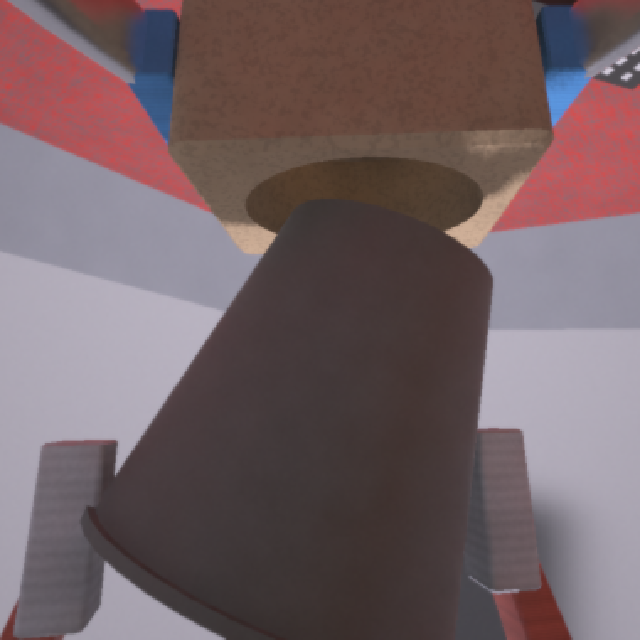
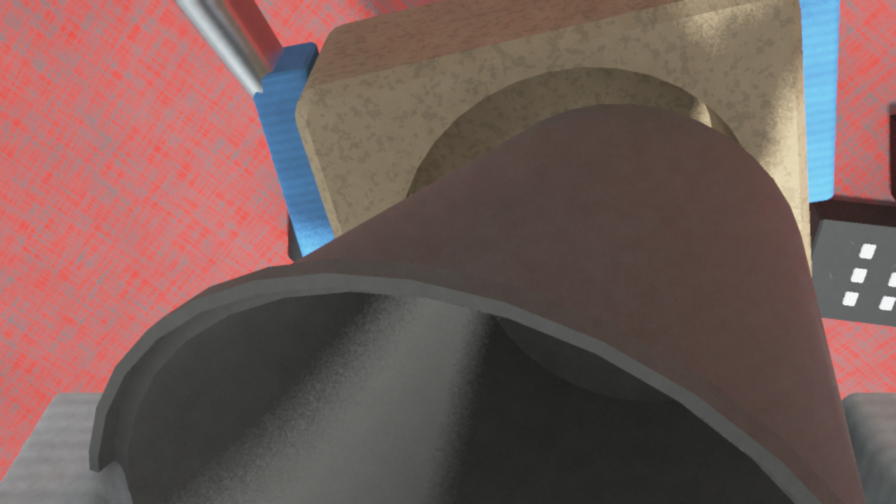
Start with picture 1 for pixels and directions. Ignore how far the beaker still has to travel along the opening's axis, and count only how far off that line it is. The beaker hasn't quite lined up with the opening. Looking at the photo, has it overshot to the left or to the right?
It has overshot to the right.

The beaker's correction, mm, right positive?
-5 mm

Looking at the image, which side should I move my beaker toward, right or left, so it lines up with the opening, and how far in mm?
Left, 5 mm

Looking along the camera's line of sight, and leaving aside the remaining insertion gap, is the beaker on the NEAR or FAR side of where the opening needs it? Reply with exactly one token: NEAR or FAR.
NEAR

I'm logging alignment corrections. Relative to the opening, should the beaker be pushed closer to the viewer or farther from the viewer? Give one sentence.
It should be pushed farther from the viewer.

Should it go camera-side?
No.

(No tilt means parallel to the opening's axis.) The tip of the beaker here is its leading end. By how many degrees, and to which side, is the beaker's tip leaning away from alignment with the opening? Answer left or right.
22 degrees, right

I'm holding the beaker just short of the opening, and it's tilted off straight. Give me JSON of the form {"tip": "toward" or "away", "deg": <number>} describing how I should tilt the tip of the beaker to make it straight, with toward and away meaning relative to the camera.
{"tip": "toward", "deg": 5}
